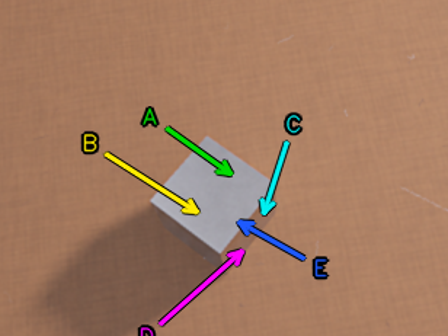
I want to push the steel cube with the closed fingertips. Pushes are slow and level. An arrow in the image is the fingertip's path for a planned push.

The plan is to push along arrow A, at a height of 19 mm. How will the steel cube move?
It slides, and turns clockwise by about 40° (seen from above).
